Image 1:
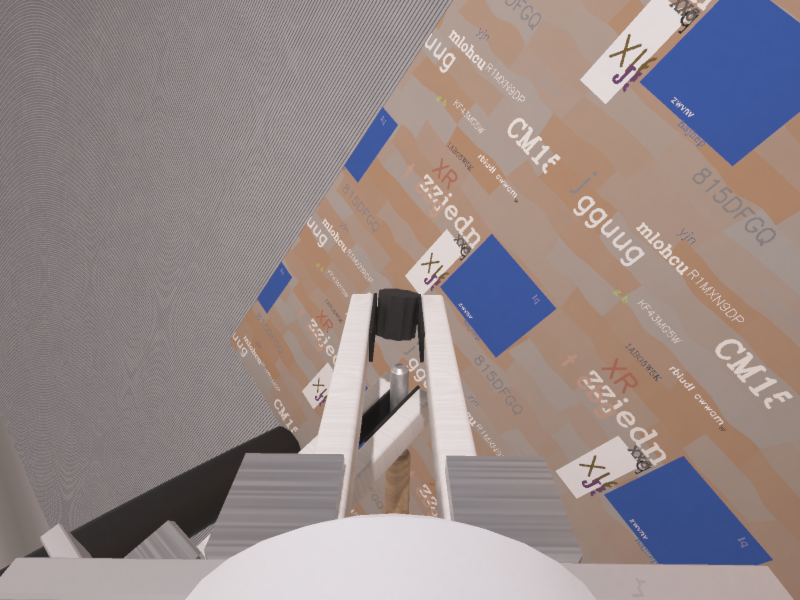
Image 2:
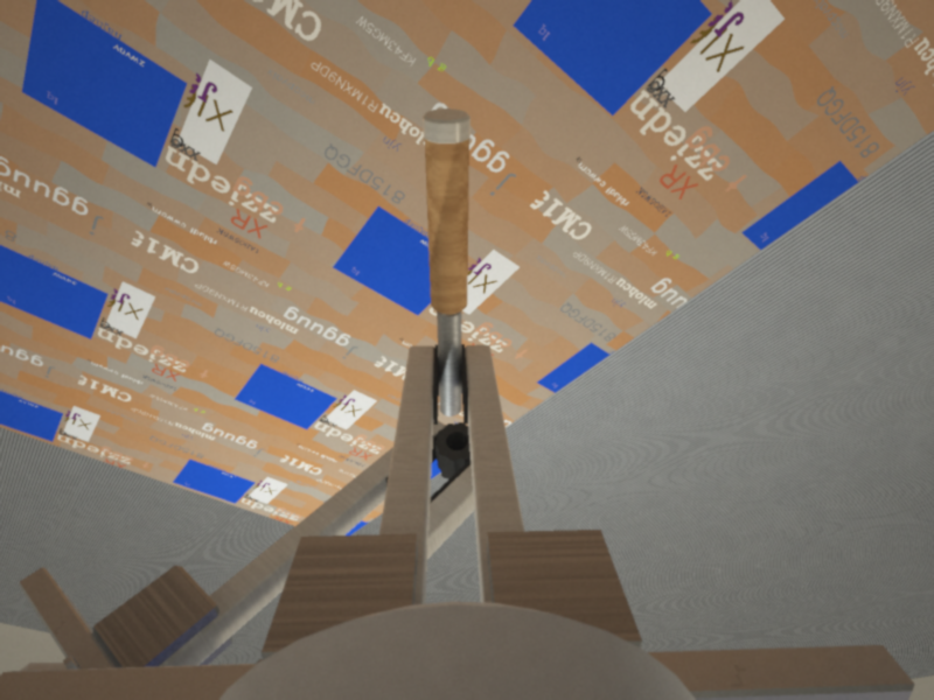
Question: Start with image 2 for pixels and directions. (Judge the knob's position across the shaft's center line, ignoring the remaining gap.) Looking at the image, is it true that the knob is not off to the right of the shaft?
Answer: No
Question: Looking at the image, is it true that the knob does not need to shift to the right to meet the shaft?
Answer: Yes
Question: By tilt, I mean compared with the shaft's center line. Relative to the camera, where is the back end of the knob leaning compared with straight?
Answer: Away from the camera
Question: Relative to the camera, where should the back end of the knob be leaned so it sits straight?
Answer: Toward the camera
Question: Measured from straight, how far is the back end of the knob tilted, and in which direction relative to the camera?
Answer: 12°, away from the camera
